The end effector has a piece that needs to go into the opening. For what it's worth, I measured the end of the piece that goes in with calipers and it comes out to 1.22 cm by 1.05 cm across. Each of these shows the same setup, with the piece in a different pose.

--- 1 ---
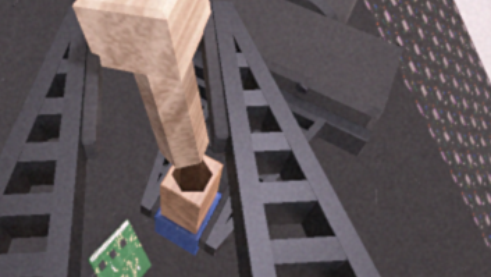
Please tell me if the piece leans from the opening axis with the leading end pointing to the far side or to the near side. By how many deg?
5 degrees to the near side

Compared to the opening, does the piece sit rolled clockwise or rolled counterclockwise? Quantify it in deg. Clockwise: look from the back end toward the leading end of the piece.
10 degrees counterclockwise

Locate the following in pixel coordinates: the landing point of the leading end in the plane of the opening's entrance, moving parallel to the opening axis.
(181, 190)

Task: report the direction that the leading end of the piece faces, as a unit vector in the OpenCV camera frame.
[0.16, 0.70, 0.70]

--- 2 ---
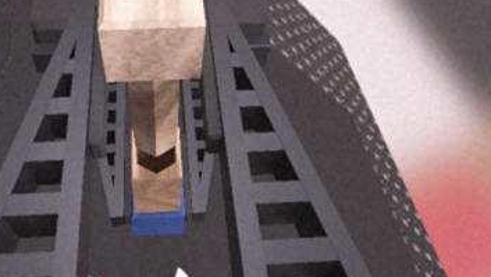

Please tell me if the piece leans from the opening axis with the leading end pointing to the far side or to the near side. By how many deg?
0 degrees

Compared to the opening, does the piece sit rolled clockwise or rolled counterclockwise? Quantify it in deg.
0 degrees

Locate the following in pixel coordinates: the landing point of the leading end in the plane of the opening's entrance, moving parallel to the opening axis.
(156, 151)

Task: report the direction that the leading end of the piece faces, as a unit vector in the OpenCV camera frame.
[-0.02, 0.62, 0.78]

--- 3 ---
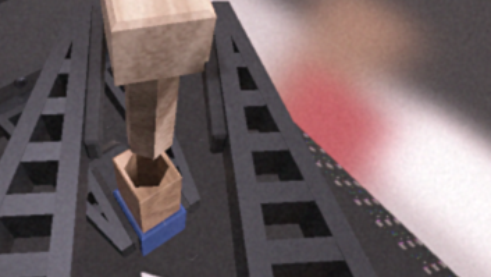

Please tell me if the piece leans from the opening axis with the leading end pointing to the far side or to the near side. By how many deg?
1 degree to the near side

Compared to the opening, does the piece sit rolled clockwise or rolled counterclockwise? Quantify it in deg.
20 degrees clockwise

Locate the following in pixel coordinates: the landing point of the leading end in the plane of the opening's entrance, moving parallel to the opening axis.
(150, 161)

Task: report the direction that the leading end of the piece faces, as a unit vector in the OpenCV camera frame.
[-0.06, 0.64, 0.76]

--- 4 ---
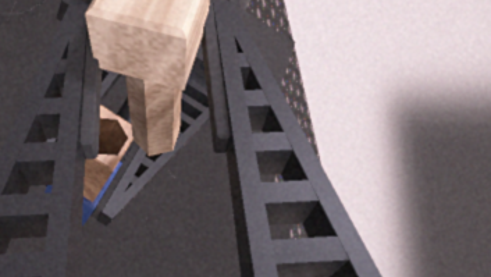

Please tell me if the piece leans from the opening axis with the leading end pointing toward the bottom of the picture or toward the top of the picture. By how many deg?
0 degrees

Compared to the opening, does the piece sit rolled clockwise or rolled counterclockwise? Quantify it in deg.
9 degrees counterclockwise

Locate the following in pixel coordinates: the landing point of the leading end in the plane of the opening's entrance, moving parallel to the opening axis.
(139, 157)

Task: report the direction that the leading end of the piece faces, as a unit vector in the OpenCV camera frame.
[-0.02, 0.62, 0.78]

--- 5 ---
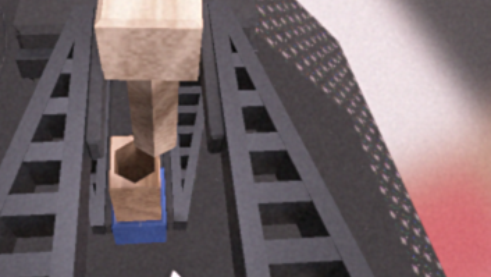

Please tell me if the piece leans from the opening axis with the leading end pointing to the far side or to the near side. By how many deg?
0 degrees

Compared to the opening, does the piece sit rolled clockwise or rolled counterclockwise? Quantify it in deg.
4 degrees clockwise

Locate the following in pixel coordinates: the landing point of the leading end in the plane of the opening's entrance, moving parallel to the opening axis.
(156, 152)

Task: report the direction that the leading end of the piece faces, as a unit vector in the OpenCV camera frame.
[-0.02, 0.63, 0.78]
